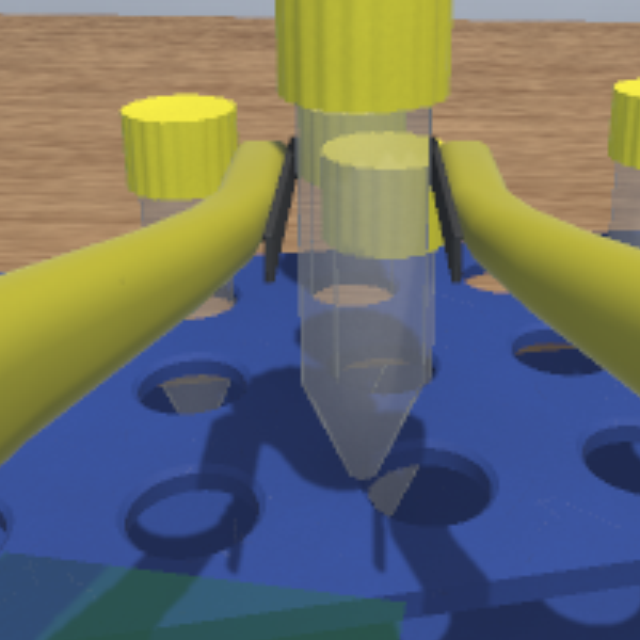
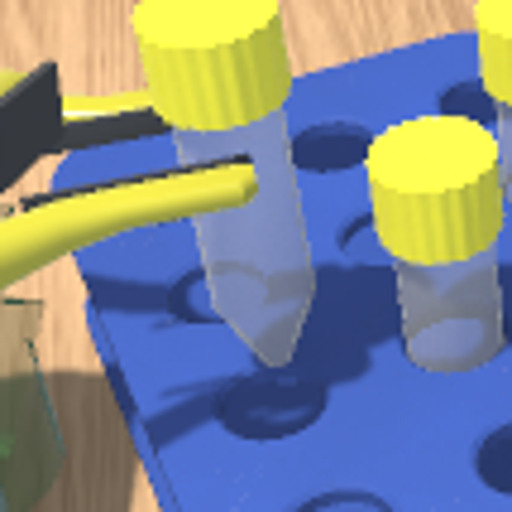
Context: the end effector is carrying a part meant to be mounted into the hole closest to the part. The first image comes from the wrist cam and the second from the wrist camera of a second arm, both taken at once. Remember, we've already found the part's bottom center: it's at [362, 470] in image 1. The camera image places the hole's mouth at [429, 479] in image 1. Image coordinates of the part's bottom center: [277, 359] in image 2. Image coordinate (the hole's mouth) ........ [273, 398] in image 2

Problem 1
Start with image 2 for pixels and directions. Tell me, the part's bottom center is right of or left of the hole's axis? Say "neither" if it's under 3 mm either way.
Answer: neither

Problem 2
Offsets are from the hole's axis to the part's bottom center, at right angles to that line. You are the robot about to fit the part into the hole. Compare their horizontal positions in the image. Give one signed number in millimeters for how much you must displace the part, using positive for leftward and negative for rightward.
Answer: +1.9 mm

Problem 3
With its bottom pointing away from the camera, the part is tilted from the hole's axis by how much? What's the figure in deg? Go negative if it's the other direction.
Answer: 0

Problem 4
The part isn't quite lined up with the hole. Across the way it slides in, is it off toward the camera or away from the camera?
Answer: away

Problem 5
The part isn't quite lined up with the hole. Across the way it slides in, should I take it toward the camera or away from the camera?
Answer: toward
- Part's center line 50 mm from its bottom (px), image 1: [363, 102]
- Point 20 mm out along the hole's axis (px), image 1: [433, 343]
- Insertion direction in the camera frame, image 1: [-0.01, 0.94, 0.33]
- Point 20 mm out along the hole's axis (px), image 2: [252, 300]
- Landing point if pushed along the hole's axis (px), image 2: [277, 360]
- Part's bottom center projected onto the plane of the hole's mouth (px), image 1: [362, 471]

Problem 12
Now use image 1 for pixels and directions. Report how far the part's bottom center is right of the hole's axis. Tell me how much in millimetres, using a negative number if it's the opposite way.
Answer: -8.7

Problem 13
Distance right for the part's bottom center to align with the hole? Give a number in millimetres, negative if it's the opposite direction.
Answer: 8.7
